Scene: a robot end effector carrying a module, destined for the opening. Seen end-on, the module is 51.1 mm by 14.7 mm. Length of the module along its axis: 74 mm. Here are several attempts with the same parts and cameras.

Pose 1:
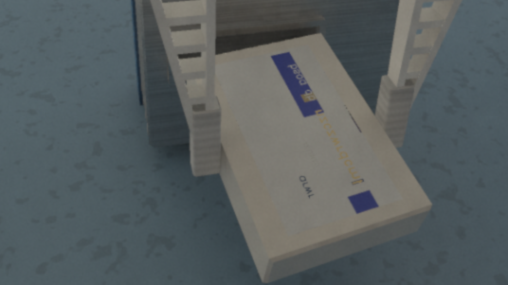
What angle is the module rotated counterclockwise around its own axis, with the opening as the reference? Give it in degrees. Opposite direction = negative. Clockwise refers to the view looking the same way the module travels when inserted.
0
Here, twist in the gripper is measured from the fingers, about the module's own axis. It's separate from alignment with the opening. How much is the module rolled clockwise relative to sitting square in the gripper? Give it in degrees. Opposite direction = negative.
1
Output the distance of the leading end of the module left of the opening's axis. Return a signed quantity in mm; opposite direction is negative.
-1
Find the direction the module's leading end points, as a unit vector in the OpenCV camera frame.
[-0.35, -0.66, 0.66]

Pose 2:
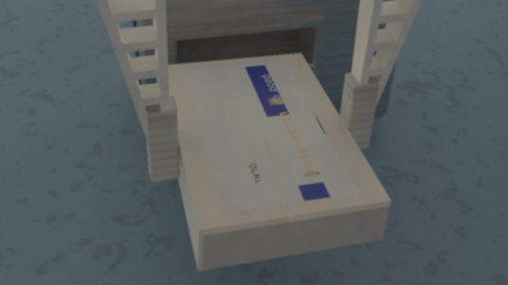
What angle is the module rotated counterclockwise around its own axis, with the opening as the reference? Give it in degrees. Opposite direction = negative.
-2
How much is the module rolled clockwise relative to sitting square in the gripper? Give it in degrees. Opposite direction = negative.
2
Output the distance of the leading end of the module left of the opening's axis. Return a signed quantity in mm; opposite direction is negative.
9
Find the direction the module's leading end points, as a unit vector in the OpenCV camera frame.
[-0.24, -0.48, 0.84]

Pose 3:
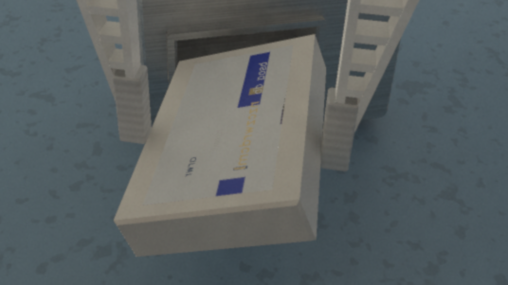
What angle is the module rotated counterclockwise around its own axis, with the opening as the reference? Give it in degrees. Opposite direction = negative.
21
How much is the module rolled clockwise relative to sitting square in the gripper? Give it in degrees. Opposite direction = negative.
-21
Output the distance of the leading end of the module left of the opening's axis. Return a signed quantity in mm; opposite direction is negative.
0
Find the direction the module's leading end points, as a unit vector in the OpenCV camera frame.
[0.16, -0.52, 0.84]
